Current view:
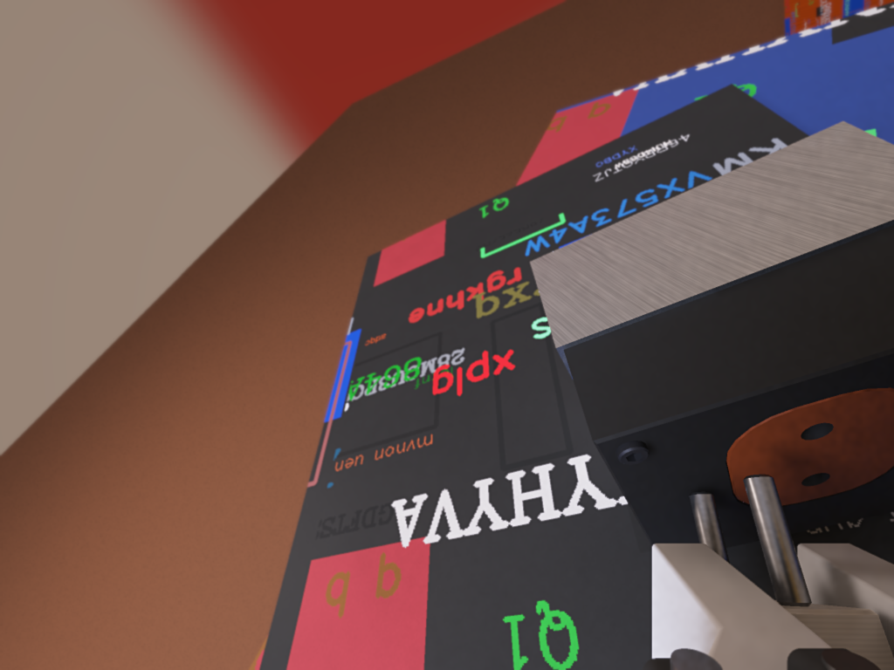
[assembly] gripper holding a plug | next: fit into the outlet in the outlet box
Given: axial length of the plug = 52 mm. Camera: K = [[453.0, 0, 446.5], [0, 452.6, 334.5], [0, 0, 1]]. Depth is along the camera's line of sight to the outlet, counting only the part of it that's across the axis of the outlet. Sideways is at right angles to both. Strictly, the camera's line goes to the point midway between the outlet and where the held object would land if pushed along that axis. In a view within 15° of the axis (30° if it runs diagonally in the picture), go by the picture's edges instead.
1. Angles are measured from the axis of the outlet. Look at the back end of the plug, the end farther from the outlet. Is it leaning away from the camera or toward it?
Away

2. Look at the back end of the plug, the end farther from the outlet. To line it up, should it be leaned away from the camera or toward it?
Toward it

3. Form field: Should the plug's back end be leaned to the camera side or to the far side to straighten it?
The back end should be leaned 15° to the camera side.

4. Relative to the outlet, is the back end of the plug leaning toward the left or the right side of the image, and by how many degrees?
Toward the left side, 15 degrees

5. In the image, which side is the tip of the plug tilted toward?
Right

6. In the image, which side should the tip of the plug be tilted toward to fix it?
Left

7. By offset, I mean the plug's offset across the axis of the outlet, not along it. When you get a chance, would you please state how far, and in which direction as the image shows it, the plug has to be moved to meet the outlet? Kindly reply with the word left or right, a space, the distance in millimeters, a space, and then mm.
right 15.7 mm

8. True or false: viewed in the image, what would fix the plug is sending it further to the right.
True

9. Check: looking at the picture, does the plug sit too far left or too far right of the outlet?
Too far left
